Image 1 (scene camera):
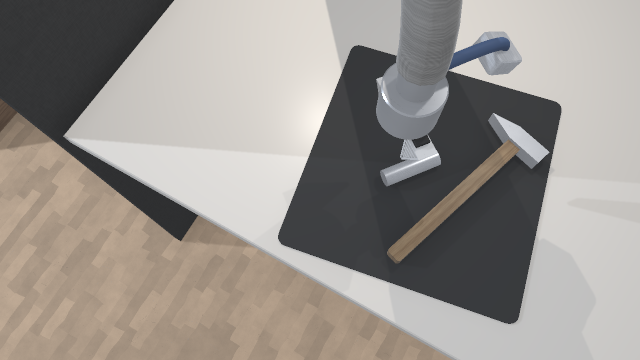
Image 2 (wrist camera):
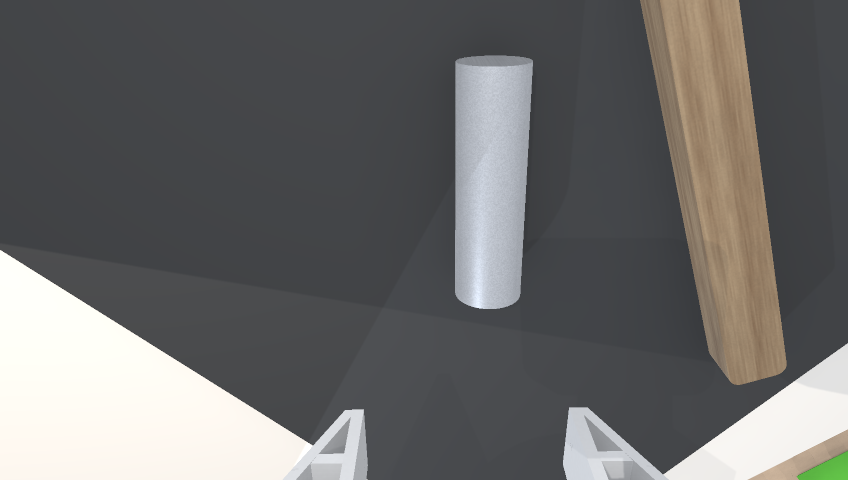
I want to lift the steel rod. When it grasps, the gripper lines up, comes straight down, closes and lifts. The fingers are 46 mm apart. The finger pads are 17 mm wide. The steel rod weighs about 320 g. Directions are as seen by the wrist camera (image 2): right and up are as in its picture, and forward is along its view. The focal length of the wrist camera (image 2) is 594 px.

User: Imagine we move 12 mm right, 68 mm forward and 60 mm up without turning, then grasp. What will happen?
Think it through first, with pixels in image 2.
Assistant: Open fingertips: [420, 199] and [554, 198]
Their height above the table: 19 mm
Way in: clear.
The fingers overlap it by 6 mm from their tips.
They meet a corner or a slope.
That's too steep for friction to hold.
Answer: It slips out of the fingers as they lift.
